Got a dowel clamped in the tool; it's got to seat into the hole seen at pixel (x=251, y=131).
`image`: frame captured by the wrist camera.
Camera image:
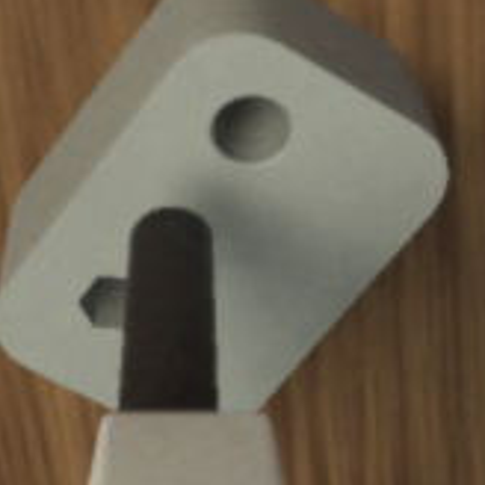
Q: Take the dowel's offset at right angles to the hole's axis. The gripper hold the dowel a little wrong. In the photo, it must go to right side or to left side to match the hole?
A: Right side
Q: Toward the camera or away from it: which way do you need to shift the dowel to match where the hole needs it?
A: Toward
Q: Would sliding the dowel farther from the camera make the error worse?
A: Yes
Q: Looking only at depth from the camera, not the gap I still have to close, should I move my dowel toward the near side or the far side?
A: Toward the near side.
